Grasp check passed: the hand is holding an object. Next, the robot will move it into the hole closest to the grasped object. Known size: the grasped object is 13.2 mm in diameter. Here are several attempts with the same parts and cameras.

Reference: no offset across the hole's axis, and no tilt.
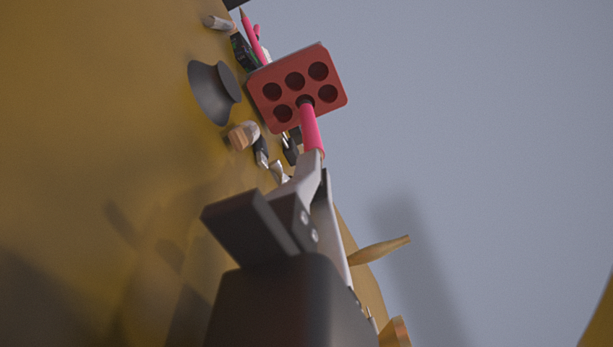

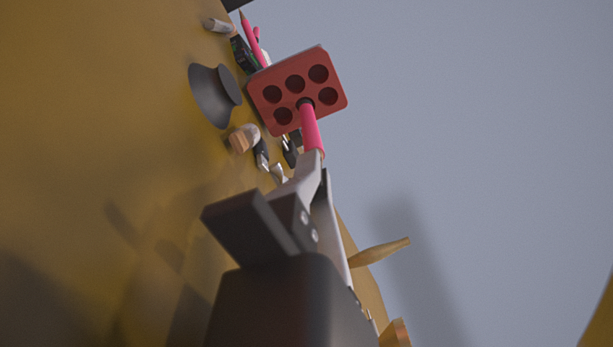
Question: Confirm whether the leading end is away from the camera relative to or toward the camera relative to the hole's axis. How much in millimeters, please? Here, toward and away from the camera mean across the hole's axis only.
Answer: Toward, 2.5 mm
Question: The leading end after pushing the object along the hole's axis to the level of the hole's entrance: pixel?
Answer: (305, 104)
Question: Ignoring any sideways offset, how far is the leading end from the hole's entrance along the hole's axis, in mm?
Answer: Hard to tell from this far: roughly 0 to 16 mm. A closer look would settle it.

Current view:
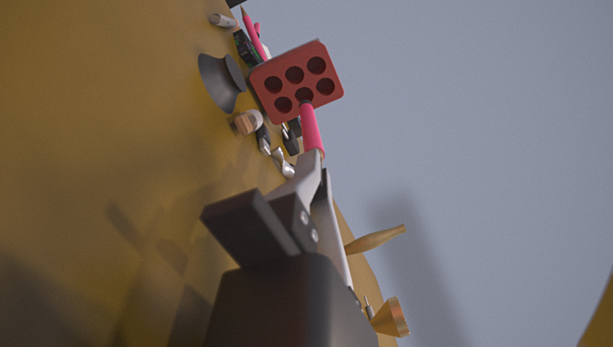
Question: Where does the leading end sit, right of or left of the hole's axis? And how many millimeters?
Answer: Left, 0.7 mm
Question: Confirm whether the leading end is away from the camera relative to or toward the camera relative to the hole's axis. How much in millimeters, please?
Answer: Away, 2.3 mm
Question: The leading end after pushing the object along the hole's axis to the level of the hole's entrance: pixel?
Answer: (303, 98)
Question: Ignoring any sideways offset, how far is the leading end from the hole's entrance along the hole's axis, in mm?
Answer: Hard to tell from this far: roughly 8 to 40 mm. A closer look would settle it.

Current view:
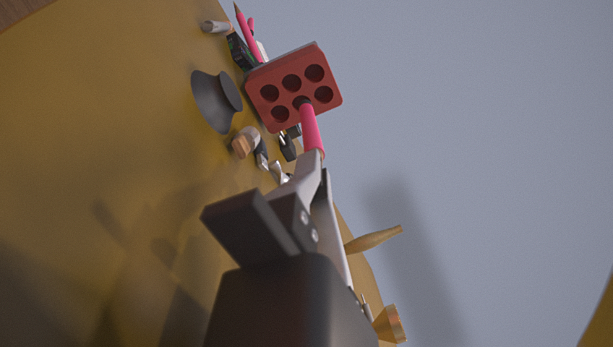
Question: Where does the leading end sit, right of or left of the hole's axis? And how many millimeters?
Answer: Right, 3.6 mm
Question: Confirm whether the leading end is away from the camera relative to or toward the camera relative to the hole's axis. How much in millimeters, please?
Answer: Toward, 3.7 mm
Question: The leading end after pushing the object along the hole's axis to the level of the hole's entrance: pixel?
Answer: (304, 100)
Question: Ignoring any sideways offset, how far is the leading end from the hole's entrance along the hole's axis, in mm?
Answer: Hard to tell from this far: roughly 0 to 27 mm. A closer look would settle it.

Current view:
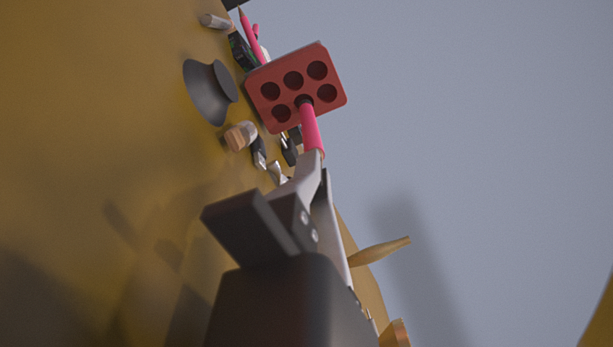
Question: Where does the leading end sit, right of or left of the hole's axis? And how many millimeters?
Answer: Right, 1.1 mm
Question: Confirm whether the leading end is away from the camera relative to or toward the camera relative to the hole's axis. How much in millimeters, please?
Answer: Away, 1.7 mm
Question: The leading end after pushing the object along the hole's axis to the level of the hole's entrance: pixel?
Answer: (305, 104)
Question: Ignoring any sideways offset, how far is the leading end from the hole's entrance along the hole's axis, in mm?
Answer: Hard to tell from this far: roughly 0 to 13 mm. A closer look would settle it.

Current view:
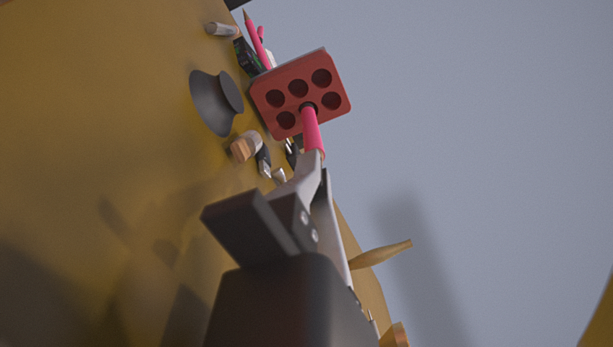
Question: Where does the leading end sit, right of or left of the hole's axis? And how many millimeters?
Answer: Left, 0.7 mm
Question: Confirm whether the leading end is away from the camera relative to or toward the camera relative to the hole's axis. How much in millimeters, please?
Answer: Toward, 2.7 mm
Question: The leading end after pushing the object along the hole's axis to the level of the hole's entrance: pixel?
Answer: (307, 108)
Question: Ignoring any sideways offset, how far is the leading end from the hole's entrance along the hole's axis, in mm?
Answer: Hard to tell from this far: roughly 0 to 13 mm. A closer look would settle it.

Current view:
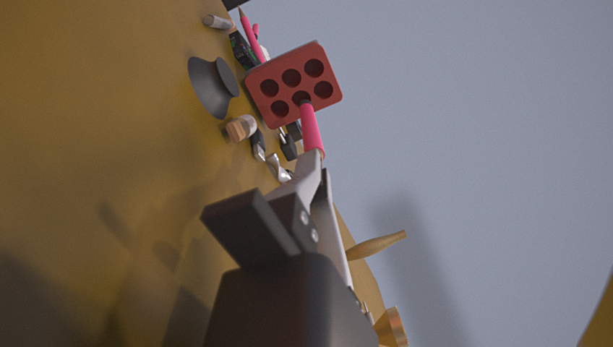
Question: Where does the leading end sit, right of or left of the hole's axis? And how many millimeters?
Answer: Right, 3.2 mm
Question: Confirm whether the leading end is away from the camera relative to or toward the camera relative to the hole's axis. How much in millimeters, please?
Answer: Away, 2.0 mm
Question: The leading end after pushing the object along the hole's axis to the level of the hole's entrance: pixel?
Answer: (304, 101)
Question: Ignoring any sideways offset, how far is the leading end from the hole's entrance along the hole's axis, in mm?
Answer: Hard to tell from this far: roughly 0 to 28 mm. A closer look would settle it.
